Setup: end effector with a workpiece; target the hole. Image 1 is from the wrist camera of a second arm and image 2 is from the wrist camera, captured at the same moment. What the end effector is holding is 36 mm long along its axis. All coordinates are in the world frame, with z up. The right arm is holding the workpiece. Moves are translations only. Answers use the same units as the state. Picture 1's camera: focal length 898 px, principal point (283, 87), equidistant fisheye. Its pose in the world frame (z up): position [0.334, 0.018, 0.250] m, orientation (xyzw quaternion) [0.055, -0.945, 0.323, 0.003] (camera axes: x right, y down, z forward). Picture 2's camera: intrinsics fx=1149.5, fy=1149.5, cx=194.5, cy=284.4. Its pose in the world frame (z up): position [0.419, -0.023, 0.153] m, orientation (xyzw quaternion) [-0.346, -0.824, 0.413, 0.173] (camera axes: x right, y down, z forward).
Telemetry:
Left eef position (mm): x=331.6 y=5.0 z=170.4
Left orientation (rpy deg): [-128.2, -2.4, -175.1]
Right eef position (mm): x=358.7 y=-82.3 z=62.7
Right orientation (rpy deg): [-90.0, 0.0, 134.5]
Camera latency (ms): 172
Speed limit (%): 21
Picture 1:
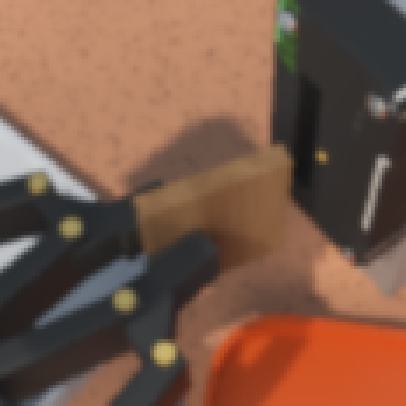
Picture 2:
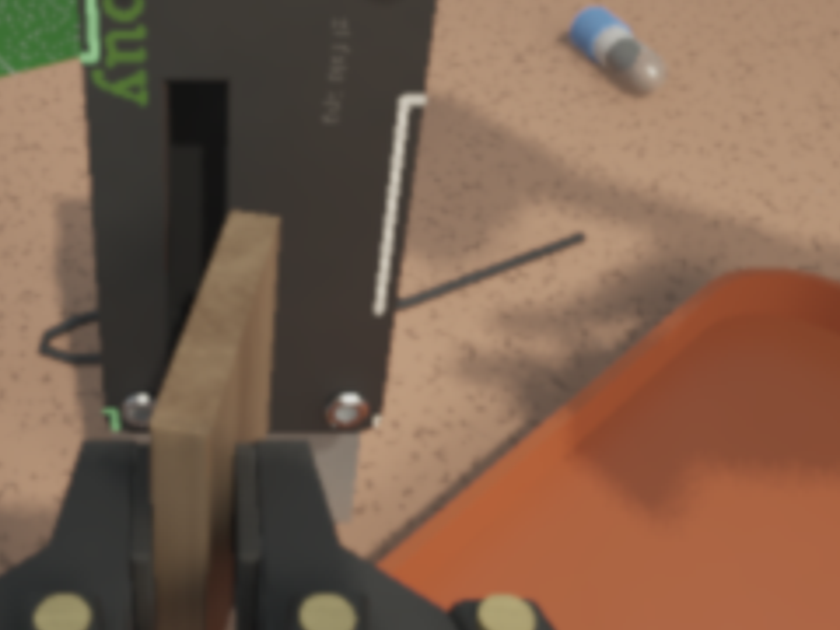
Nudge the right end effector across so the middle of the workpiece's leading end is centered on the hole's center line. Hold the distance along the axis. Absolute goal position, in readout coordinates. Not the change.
x=363.2 y=-86.9 z=72.4
